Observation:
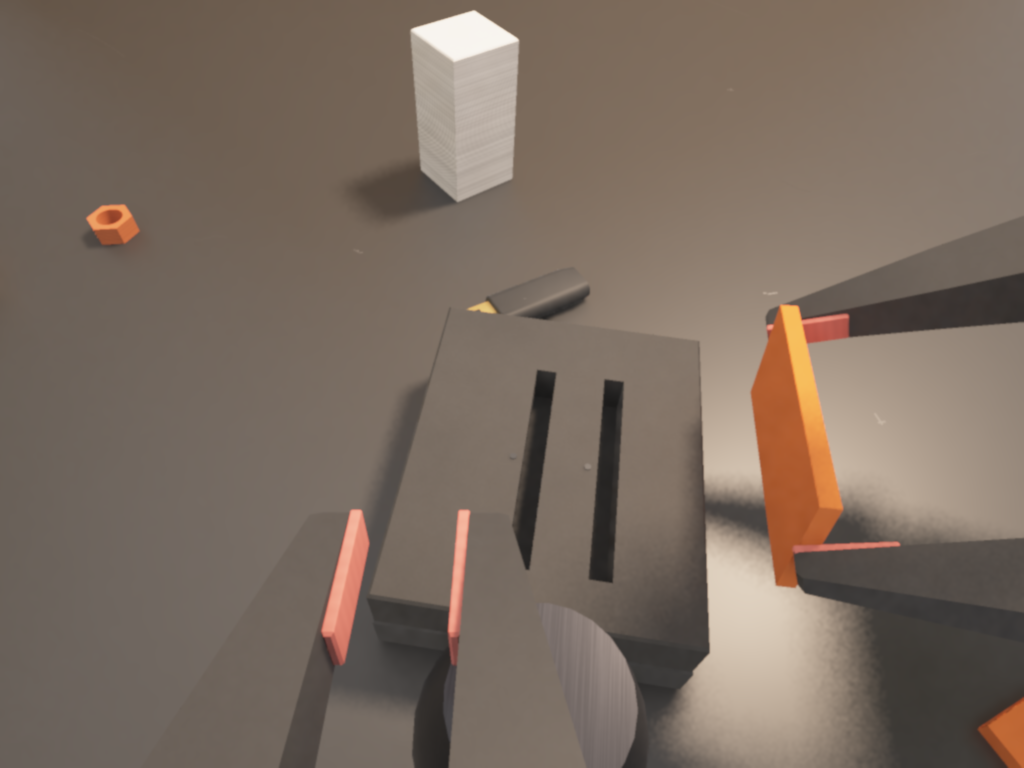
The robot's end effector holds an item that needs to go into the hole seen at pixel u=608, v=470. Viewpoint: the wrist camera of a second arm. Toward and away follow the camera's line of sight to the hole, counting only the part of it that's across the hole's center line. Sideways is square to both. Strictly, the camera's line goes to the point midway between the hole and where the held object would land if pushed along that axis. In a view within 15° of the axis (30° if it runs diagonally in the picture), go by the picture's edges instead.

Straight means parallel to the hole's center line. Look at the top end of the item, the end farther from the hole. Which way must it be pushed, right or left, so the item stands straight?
Right

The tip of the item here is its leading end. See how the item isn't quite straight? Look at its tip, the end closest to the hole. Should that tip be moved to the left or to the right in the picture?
Left

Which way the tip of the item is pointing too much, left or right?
It points too much to the right.

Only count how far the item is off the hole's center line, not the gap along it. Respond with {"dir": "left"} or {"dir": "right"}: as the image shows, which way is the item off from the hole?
{"dir": "right"}

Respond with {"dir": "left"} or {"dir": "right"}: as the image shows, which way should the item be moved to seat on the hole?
{"dir": "left"}

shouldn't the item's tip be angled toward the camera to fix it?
no

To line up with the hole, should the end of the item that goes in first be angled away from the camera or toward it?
away

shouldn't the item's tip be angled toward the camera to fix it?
no
